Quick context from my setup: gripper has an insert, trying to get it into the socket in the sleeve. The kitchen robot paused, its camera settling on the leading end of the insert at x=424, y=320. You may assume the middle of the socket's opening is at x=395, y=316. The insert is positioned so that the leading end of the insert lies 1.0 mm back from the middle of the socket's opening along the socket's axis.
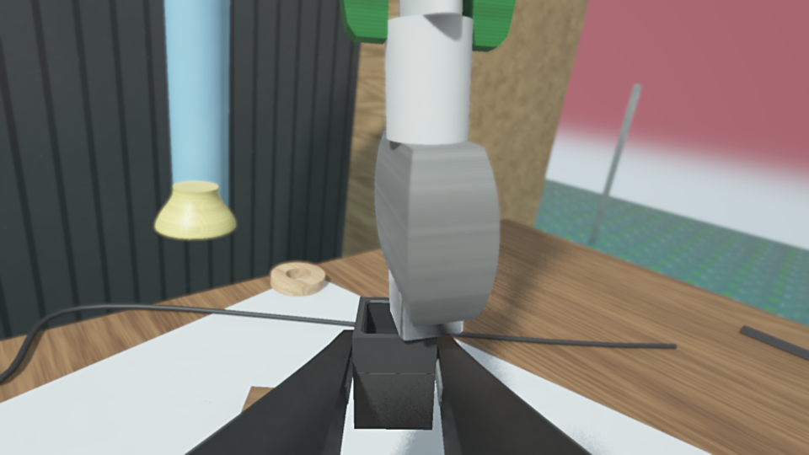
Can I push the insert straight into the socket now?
No. Twist the insert 12° clockwise, as seen from its rear end. Move the insert 6.6 mm to the left and 3.3 mm away from the viewer. Then slide it straight in.
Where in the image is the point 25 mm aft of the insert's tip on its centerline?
x=425, y=211
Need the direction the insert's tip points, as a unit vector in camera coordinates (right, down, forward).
[0.01, 0.95, 0.32]
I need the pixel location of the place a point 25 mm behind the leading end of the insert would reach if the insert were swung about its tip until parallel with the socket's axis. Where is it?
x=429, y=211
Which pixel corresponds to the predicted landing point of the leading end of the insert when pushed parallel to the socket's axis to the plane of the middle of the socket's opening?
x=424, y=324
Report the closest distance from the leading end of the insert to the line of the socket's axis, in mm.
7.3
